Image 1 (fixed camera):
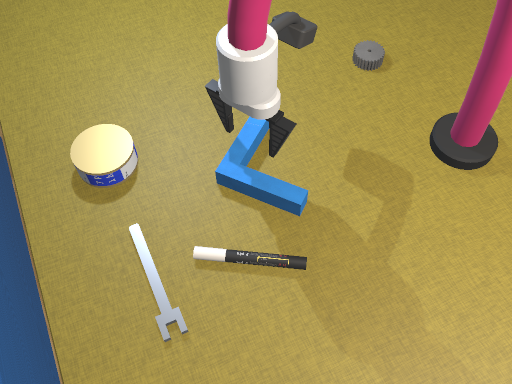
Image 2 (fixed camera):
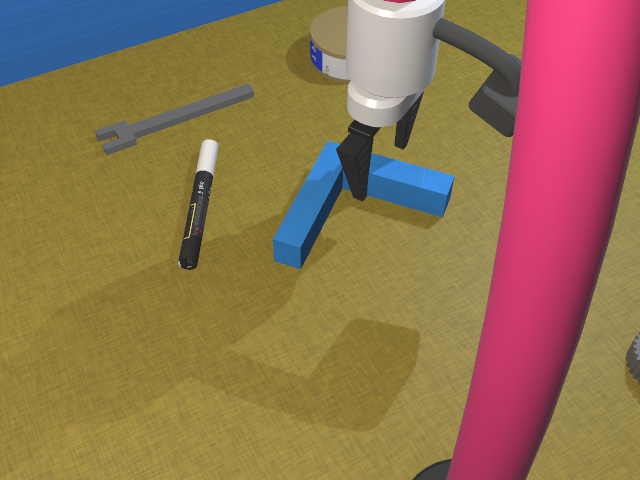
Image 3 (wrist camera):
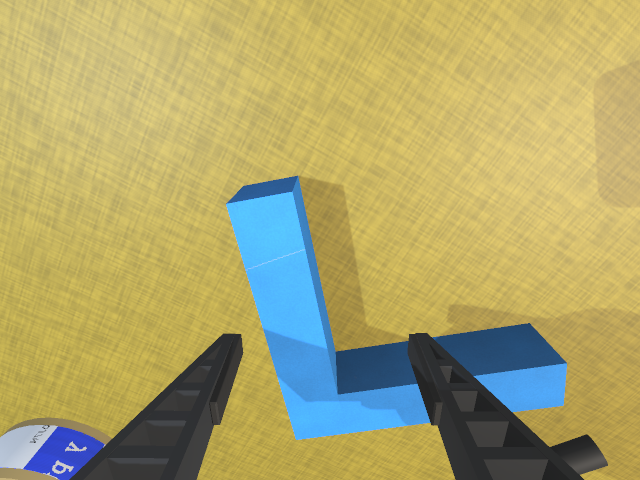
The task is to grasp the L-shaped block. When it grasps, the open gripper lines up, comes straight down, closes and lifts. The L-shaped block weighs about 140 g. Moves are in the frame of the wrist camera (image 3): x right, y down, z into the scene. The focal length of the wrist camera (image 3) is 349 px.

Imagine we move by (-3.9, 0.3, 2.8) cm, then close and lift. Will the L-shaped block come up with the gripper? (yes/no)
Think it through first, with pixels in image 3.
Open fingertips: (172, 333) and (309, 332)
Their height above the table: 1.3 cm
Way in: a finger hits the L-shaped block at (308, 364).
Answer: no

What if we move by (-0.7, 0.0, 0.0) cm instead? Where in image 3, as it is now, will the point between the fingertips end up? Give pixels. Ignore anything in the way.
(308, 343)

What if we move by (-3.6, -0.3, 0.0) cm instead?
(233, 335)

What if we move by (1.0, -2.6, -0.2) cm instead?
(350, 278)

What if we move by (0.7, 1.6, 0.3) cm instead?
(341, 380)
